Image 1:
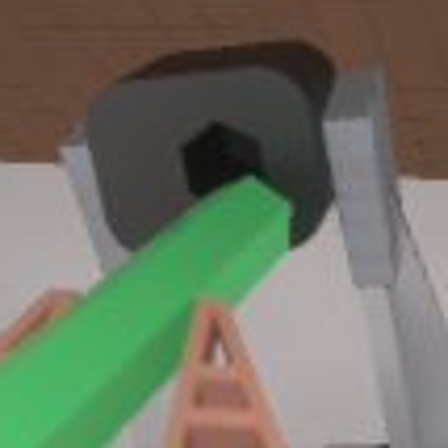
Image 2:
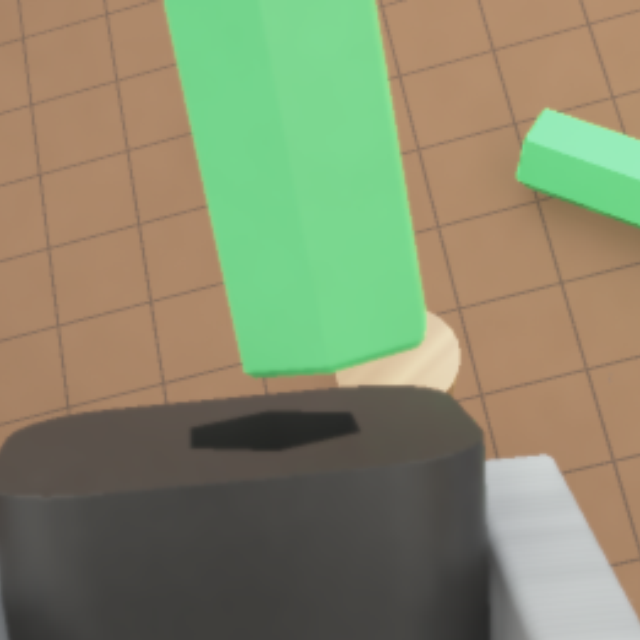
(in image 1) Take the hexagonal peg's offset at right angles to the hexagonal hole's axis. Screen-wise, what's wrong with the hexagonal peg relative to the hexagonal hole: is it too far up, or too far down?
It's too far down on the screen.
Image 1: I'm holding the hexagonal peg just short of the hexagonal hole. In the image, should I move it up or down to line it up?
up
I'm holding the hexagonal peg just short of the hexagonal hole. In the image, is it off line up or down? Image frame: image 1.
down
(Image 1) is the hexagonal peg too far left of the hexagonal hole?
no
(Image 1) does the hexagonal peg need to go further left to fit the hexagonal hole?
yes
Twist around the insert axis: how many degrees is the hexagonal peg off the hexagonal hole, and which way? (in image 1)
10°, clockwise
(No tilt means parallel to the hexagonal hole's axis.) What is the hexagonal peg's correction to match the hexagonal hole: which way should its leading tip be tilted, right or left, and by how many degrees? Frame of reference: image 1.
Left, 7 degrees
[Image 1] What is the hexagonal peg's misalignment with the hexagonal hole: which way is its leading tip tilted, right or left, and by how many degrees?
Right, 7 degrees
